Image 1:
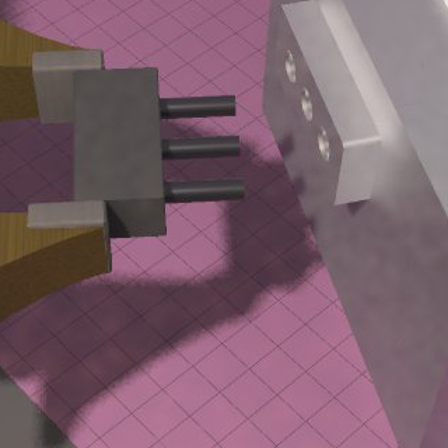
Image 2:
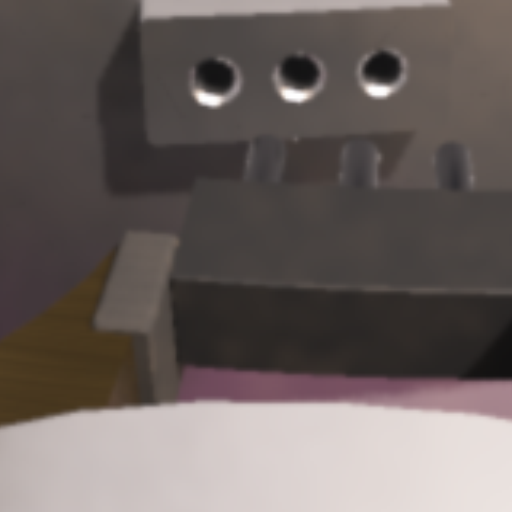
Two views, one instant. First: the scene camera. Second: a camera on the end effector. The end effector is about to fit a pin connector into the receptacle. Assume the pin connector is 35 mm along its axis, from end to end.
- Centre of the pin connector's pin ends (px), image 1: (239, 146)
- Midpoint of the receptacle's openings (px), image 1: (306, 104)
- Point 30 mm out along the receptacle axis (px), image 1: (174, 128)
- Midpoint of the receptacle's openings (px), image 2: (299, 76)
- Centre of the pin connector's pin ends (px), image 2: (360, 153)
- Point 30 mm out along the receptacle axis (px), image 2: (332, 192)
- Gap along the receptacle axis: 17.0 mm
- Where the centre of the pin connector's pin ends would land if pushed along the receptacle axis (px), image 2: (339, 92)
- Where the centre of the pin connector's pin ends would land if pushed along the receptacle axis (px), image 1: (313, 131)
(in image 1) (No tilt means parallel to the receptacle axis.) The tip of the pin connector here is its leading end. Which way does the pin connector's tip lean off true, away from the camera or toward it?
Toward
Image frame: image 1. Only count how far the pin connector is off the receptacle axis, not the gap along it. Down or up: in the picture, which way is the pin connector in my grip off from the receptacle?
down
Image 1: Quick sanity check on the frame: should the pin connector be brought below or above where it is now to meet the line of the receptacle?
Above
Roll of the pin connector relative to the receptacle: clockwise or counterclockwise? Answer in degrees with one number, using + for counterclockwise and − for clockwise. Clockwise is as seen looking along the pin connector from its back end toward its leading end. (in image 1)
0
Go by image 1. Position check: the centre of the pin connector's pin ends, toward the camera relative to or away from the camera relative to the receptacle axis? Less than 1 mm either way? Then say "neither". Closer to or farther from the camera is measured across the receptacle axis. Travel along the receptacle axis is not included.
Toward
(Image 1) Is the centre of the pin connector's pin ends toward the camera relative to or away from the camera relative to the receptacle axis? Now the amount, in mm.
Toward, 1.5 mm
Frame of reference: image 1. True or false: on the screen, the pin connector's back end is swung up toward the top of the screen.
True
